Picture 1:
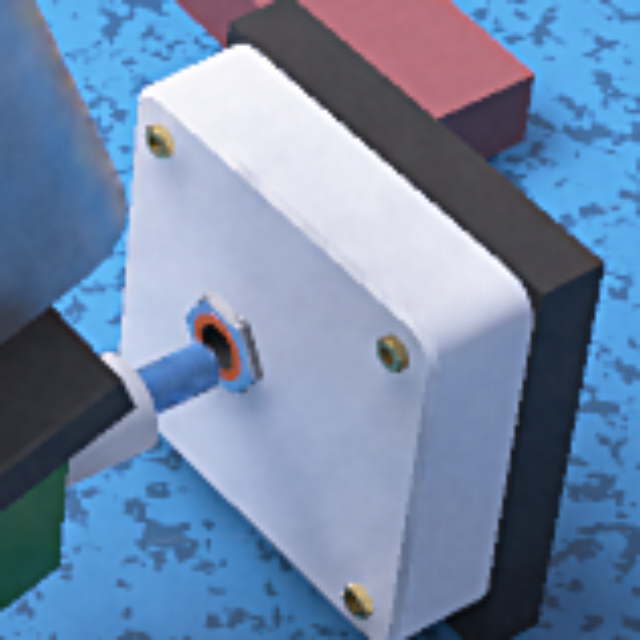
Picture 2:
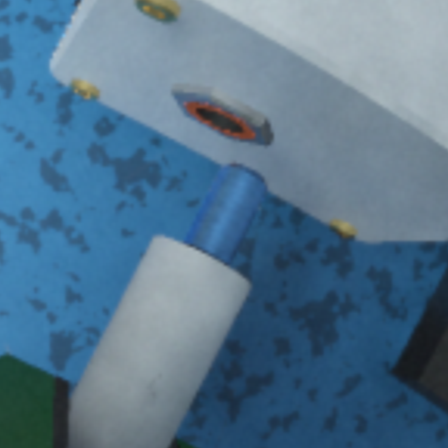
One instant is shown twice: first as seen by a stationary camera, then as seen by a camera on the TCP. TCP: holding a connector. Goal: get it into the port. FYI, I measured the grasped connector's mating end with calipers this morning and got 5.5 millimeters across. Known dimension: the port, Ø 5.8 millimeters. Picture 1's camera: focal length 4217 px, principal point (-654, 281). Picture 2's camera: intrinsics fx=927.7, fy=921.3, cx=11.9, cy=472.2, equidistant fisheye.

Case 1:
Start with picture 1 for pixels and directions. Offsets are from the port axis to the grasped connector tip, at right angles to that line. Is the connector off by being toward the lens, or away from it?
Toward the lens, 5.6 mm.
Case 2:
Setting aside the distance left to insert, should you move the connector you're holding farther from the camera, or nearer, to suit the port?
Farther
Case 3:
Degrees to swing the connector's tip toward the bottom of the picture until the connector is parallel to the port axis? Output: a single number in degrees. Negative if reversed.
-1
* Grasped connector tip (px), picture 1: (210, 362)
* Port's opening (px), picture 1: (217, 346)
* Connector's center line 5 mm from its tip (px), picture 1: (172, 380)
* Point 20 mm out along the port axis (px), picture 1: (71, 419)
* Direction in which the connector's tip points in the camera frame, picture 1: [0.88, -0.38, 0.29]
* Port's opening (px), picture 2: (220, 120)
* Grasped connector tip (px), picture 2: (248, 171)
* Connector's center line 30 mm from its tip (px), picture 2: (119, 421)
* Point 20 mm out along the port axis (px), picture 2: (143, 281)
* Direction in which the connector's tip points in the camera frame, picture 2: [0.45, -0.88, -0.16]
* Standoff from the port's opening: 4.6 mm
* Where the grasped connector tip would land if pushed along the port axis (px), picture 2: (265, 134)
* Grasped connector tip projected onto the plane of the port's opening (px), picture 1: (244, 345)
